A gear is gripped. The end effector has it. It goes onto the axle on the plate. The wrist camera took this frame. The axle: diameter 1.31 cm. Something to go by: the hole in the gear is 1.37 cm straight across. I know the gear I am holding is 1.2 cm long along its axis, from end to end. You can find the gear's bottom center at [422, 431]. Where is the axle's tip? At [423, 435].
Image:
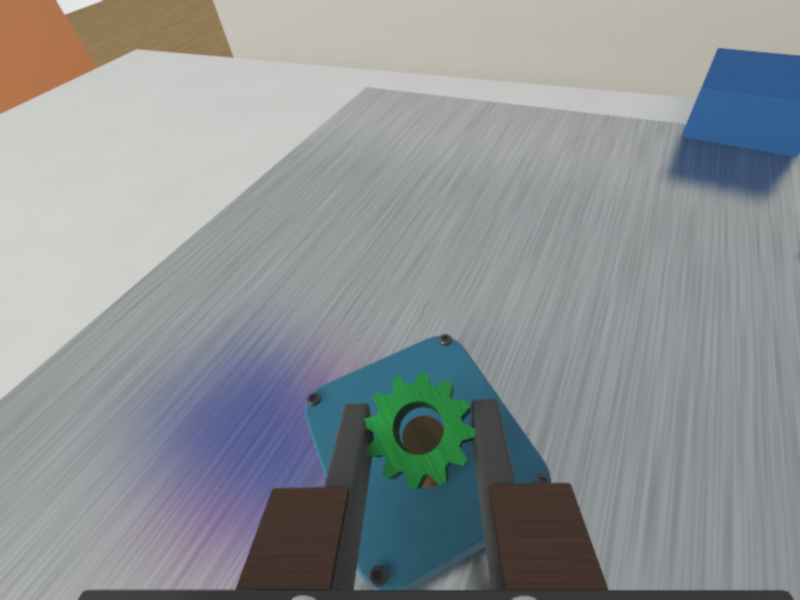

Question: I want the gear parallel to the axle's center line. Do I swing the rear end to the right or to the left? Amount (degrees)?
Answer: right, 5 degrees
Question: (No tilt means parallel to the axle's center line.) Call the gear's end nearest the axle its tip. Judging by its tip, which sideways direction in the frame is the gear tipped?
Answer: Right
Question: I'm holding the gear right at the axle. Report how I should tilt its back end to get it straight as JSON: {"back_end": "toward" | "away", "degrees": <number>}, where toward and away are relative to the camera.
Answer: {"back_end": "away", "degrees": 18}
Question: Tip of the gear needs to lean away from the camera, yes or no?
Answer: No
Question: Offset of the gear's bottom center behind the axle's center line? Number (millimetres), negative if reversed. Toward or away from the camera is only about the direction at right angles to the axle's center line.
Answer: -0.9
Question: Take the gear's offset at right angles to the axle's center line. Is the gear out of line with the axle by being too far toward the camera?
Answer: Yes
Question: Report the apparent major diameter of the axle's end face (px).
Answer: 44 px
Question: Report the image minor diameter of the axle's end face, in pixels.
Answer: 42 px
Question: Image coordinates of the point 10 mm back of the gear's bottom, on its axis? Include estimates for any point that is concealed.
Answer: [418, 428]
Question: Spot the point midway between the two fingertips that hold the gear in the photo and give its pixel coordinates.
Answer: [421, 419]
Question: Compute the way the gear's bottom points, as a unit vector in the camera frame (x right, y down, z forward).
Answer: [0.15, 0.38, 0.91]
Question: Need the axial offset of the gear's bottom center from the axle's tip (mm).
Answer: 5.0 mm
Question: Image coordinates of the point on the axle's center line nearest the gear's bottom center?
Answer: [422, 428]
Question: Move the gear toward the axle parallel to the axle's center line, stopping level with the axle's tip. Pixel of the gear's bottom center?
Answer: [423, 438]
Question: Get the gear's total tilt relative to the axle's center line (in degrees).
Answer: 19 degrees
